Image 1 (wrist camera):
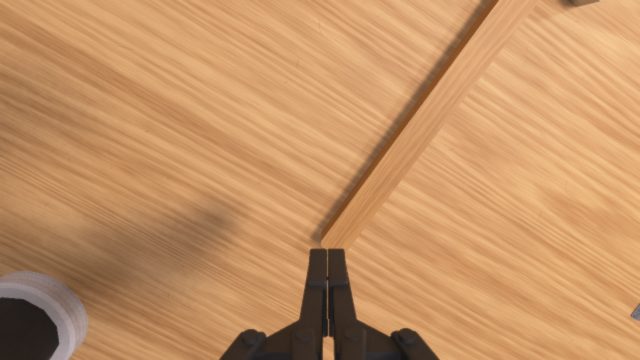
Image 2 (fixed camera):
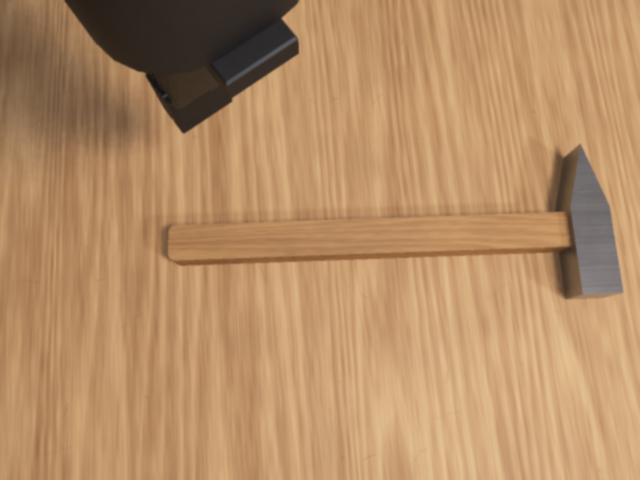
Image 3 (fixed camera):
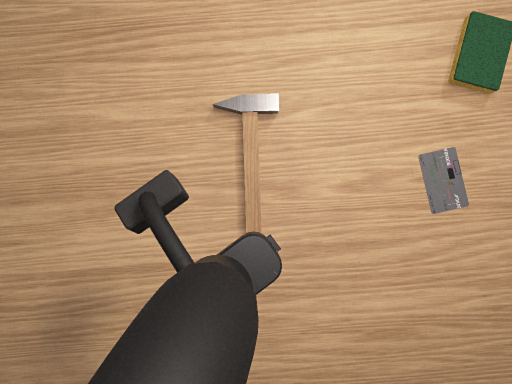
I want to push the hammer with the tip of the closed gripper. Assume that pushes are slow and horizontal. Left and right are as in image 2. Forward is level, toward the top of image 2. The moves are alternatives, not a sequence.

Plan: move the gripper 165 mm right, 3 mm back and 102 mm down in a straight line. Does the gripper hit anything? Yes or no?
No

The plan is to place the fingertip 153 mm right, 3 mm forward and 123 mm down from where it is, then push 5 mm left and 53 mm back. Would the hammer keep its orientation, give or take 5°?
No

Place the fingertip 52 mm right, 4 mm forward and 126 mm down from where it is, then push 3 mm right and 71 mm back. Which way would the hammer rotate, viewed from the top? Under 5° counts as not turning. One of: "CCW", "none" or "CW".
CCW
